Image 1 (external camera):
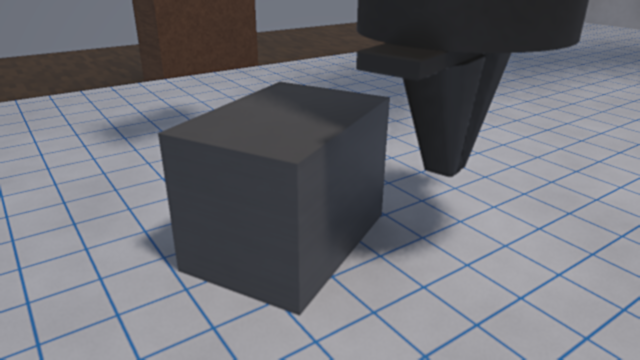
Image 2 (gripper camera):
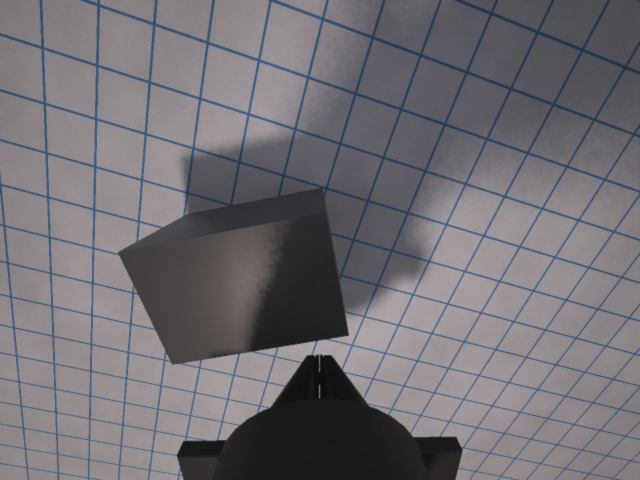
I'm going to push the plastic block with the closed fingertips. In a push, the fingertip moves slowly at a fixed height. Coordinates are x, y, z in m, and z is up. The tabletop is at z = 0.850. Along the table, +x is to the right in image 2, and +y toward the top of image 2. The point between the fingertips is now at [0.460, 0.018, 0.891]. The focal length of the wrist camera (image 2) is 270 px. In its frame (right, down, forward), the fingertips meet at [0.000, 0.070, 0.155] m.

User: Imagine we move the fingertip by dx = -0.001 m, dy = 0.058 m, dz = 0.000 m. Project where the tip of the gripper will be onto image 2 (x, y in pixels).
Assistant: [318, 272]

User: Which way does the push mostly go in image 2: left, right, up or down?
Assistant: up

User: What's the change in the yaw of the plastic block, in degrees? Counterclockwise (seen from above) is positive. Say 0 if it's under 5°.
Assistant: 33
